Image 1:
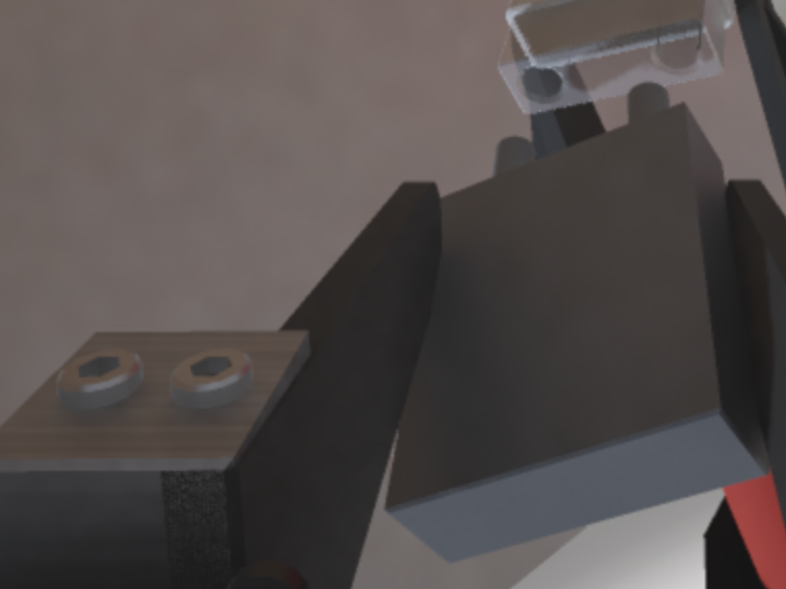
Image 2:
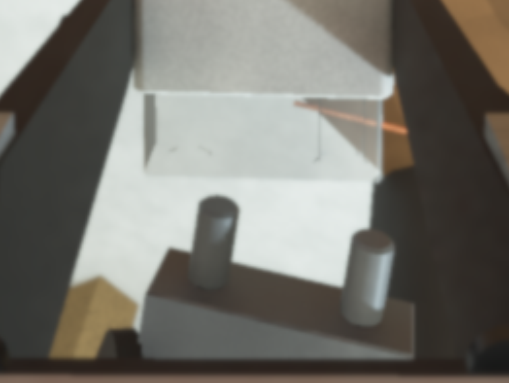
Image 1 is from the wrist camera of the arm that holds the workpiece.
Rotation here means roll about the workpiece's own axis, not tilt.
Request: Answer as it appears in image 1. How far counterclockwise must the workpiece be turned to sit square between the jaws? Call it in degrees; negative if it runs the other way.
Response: -27
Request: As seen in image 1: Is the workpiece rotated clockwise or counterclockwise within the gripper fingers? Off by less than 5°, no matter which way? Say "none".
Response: counterclockwise
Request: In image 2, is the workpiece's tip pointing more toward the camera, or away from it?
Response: toward
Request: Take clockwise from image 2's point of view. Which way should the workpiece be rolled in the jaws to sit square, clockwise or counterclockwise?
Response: counterclockwise
